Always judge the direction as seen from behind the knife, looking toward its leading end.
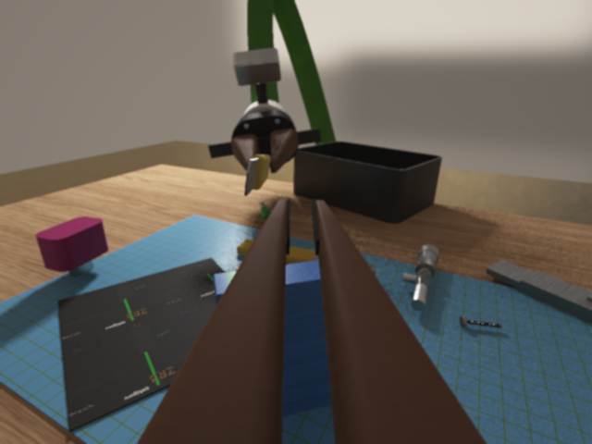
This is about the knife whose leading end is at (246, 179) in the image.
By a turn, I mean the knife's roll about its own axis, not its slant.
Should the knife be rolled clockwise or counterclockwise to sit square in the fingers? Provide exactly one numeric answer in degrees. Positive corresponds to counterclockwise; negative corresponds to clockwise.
-18.8
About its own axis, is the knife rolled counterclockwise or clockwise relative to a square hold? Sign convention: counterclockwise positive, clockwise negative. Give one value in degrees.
18.8
